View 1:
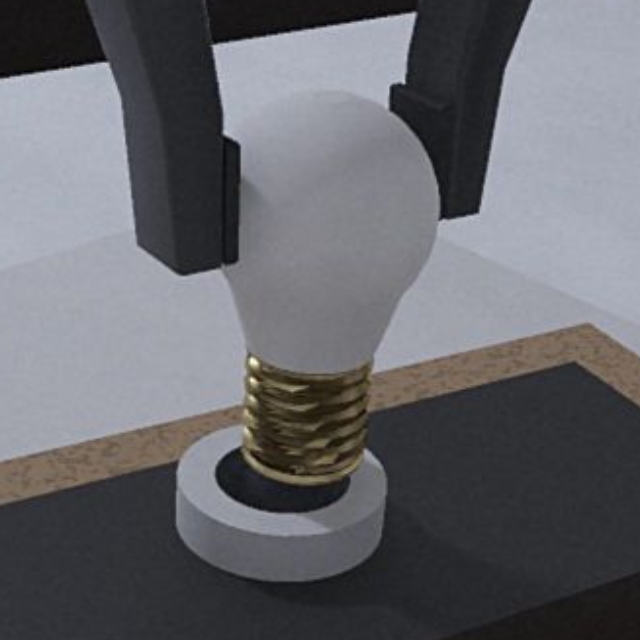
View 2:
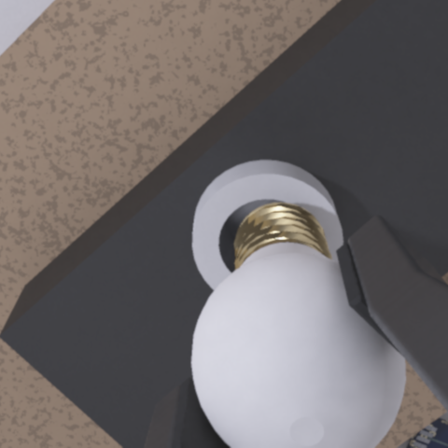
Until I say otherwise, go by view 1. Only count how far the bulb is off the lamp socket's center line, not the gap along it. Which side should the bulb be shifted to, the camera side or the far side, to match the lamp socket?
The camera side, 1.4 mm.

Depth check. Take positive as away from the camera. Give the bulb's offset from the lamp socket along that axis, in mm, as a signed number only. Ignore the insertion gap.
+1.4

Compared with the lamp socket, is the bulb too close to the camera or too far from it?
Too far

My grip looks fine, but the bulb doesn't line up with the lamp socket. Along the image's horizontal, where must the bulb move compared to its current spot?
To the left of it.

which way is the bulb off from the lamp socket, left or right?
right
